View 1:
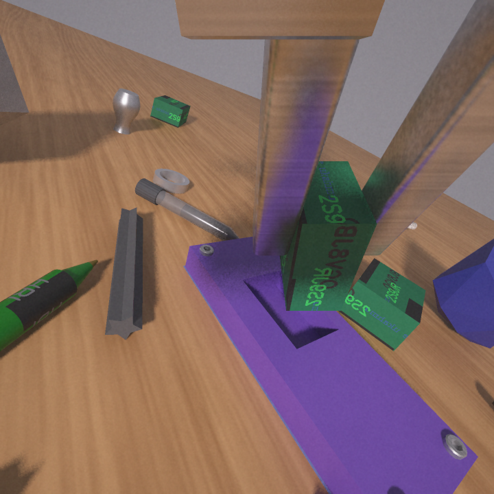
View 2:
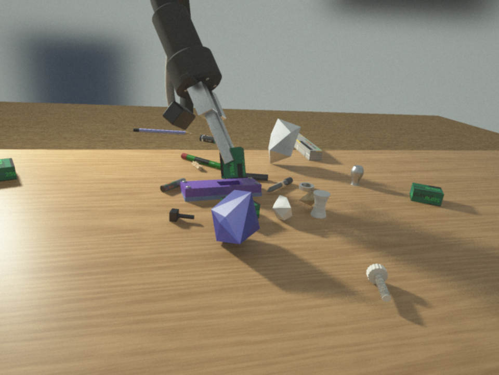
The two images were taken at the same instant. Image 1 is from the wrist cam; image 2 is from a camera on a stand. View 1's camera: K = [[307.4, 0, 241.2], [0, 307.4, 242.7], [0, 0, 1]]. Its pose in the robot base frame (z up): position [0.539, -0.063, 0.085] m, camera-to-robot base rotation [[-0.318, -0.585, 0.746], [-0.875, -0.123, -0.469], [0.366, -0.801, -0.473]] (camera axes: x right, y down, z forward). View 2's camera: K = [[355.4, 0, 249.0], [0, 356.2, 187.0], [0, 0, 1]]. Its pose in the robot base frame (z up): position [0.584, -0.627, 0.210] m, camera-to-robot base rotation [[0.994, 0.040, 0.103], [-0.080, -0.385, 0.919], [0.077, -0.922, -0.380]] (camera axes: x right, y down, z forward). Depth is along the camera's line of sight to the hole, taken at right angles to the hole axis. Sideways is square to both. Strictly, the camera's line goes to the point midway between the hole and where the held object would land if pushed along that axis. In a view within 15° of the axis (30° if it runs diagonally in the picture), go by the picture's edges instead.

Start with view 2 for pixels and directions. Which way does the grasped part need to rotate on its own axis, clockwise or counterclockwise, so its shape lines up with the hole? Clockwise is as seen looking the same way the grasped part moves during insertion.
counterclockwise

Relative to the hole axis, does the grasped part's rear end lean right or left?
left

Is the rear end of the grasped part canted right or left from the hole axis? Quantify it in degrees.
left, 5.9 degrees

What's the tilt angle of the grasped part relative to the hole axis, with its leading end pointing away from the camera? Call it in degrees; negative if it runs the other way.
-17.5

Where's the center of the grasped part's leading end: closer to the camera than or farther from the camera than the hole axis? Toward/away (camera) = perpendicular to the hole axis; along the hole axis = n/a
closer

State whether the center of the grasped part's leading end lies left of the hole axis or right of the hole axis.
right

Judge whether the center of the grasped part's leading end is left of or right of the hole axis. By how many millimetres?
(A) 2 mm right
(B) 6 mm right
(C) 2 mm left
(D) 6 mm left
B
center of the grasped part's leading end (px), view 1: [306, 276]
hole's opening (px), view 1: [289, 303]
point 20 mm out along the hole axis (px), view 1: [308, 265]
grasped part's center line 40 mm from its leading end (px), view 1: [326, 195]
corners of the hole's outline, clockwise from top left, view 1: [242, 279], [283, 269], [339, 329], [296, 349]
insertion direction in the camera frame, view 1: [-0.26, 0.79, 0.55]
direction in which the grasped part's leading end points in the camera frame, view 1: [0.00, 0.70, 0.71]
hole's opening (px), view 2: [229, 182]
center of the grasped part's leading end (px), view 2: [233, 177]
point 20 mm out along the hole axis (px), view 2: [230, 169]
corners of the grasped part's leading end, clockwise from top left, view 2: [221, 178], [242, 176], [246, 177], [225, 179]
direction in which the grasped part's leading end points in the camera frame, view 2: [0.08, 1.00, -0.03]
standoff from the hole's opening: 10 mm
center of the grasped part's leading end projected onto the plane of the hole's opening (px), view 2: [233, 184]
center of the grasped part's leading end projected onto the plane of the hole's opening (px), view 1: [298, 293]

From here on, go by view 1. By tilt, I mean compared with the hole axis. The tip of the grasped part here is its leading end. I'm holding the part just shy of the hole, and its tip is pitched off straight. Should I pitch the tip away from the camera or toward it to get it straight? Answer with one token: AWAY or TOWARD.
TOWARD

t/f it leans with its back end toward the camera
true

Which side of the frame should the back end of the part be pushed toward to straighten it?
Right

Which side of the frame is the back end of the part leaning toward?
Left
